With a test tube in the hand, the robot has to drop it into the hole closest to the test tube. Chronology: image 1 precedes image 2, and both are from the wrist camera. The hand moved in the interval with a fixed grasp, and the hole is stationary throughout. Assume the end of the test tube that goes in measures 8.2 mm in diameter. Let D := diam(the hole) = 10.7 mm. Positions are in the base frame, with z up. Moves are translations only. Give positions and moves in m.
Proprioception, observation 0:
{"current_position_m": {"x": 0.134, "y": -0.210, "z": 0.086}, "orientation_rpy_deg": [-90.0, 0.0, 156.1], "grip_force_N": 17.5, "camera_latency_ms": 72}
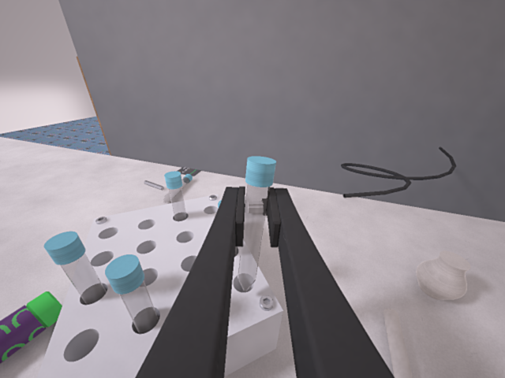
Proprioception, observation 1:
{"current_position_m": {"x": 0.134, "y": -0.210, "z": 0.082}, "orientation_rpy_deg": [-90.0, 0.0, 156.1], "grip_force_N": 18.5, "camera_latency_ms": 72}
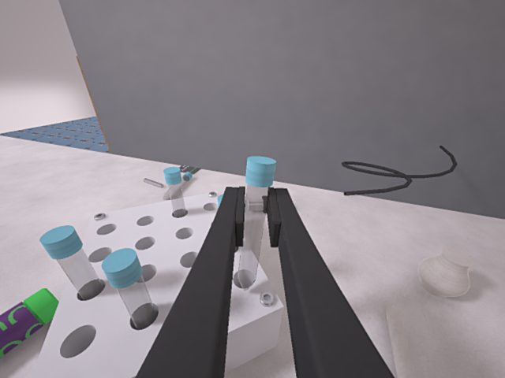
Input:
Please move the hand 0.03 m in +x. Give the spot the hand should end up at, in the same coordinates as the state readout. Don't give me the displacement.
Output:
{"x": 0.164, "y": -0.210, "z": 0.082}
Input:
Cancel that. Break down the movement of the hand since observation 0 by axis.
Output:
{"x": 0.000, "y": 0.000, "z": -0.004}
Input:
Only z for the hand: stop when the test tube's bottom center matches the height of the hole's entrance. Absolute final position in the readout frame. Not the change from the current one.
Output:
{"x": 0.134, "y": -0.210, "z": 0.080}
